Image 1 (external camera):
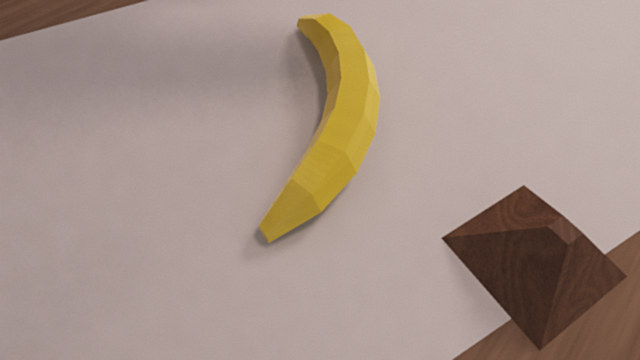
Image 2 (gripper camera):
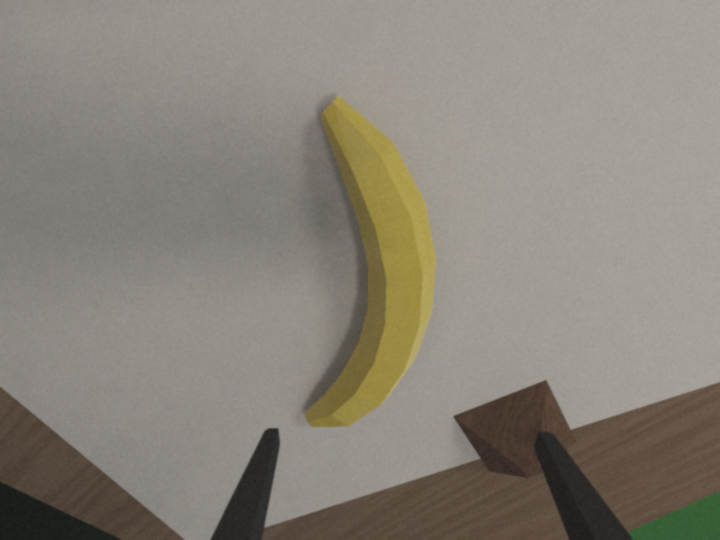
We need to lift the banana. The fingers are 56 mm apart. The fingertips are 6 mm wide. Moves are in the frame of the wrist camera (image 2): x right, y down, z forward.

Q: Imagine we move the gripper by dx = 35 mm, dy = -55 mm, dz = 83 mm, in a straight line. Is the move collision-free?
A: No

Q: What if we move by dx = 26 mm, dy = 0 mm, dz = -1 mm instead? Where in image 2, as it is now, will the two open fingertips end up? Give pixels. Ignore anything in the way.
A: (397, 436) and (656, 439)

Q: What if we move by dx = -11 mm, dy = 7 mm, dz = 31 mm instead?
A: (261, 416) and (453, 419)

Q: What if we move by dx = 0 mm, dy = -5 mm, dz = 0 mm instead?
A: (279, 414) and (536, 418)
